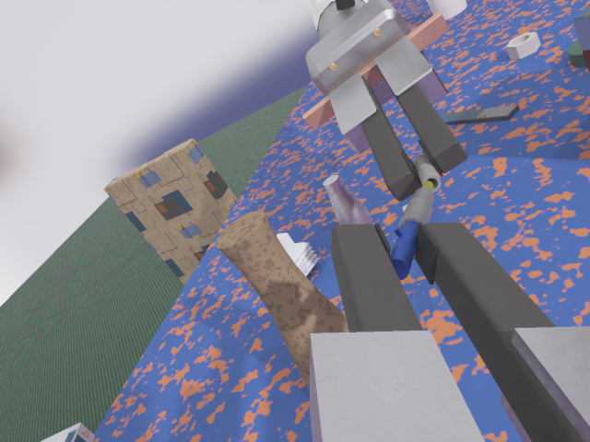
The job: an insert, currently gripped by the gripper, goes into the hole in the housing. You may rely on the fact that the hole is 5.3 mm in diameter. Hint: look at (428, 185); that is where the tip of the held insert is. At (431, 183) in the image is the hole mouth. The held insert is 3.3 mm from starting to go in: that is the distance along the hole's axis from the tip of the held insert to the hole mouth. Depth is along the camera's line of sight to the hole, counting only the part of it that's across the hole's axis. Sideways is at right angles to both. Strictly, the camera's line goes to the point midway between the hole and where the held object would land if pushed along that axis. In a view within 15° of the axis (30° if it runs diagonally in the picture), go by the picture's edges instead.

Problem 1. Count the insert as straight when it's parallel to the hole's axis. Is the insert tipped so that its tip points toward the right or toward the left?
Its tip points toward the right.
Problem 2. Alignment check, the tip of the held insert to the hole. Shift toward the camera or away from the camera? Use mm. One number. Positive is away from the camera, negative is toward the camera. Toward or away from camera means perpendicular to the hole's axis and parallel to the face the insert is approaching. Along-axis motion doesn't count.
0.9
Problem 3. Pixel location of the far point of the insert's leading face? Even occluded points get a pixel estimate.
(429, 190)
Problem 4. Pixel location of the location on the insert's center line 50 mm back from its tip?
(411, 230)
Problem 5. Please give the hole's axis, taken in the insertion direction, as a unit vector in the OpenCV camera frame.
[0.12, -0.37, 0.92]
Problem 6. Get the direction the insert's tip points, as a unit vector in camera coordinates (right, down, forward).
[0.34, -0.36, 0.87]
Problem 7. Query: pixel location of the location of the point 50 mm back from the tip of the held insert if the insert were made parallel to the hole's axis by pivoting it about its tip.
(446, 233)
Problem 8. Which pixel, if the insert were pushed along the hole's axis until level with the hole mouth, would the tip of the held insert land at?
(427, 183)
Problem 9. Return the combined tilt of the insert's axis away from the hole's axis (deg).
13°
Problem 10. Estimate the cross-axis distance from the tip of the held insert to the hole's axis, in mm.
1.9 mm
